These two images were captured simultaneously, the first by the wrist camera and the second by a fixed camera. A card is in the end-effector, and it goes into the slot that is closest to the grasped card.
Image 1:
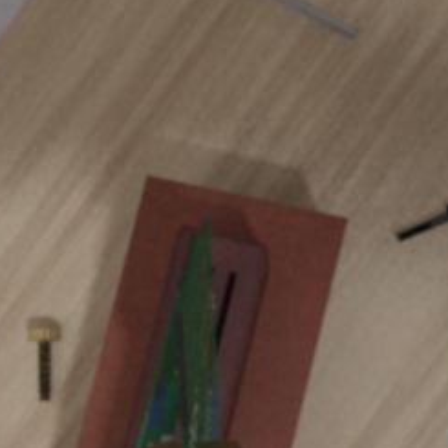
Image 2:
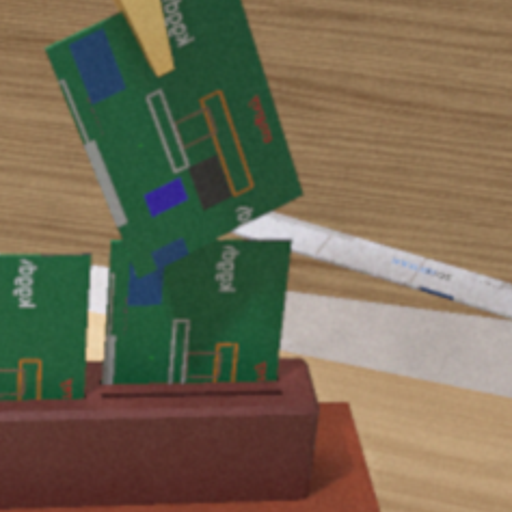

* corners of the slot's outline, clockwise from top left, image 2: [100, 393], [281, 389], [283, 394], [101, 398]
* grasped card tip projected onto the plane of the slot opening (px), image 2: [206, 402]
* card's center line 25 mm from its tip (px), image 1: [208, 368]
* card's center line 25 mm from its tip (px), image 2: [198, 173]
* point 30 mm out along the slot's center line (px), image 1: [201, 354]
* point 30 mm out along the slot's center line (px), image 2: [199, 313]
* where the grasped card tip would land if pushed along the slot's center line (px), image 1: [228, 354]

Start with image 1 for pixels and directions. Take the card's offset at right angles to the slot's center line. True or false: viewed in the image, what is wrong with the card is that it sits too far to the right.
True

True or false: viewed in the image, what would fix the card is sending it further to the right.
False
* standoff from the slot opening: 60 mm
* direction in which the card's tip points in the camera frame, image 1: [0.11, -0.28, 0.95]

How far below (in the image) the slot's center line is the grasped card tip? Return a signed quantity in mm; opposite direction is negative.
-2
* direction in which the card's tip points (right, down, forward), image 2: [0.24, 0.72, 0.65]
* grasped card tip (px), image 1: [213, 333]

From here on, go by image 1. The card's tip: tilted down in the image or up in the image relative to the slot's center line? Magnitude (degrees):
22° up

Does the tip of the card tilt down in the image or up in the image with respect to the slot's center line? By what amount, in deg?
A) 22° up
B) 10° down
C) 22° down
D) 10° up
A
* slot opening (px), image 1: [210, 362]
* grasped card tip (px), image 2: [221, 236]
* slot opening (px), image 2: [192, 394]

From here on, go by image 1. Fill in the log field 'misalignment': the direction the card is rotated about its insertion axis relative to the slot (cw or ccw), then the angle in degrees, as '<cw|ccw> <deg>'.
ccw 15

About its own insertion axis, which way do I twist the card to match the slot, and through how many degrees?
Clockwise, through 15 degrees.
